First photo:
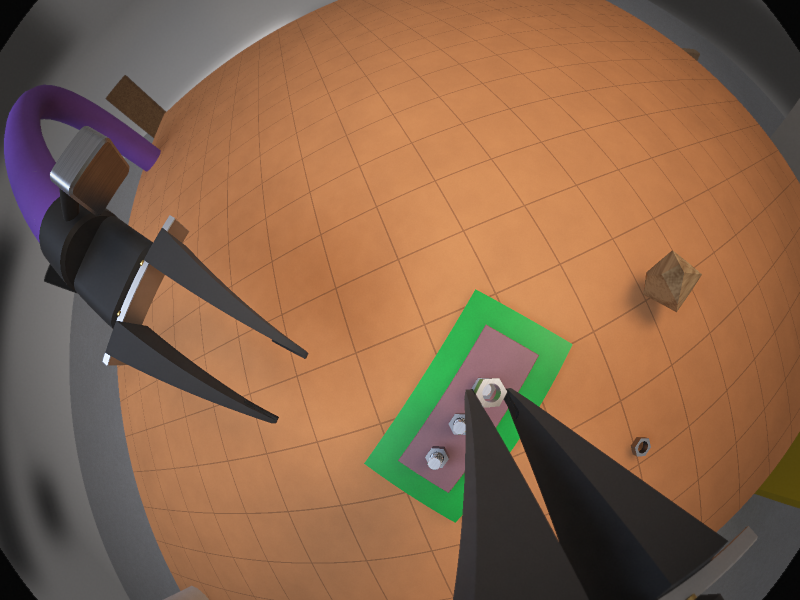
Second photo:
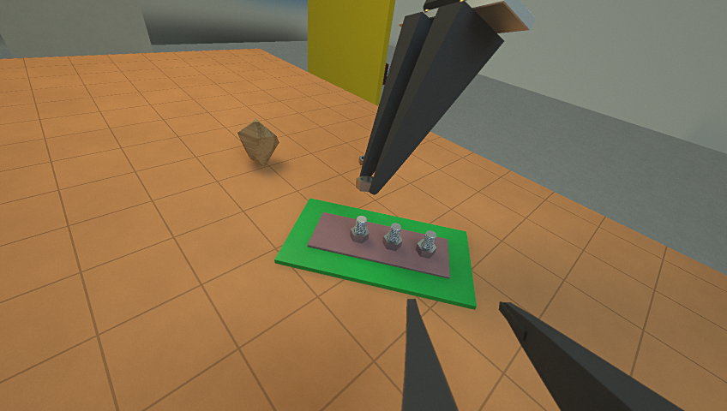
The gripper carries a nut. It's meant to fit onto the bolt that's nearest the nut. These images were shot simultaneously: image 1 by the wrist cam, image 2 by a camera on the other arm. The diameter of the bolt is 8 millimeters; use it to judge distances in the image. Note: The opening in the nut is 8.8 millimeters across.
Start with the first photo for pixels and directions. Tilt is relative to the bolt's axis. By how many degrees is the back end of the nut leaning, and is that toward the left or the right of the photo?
14°, toward the right.

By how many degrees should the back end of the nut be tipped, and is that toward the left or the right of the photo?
14°, toward the left.
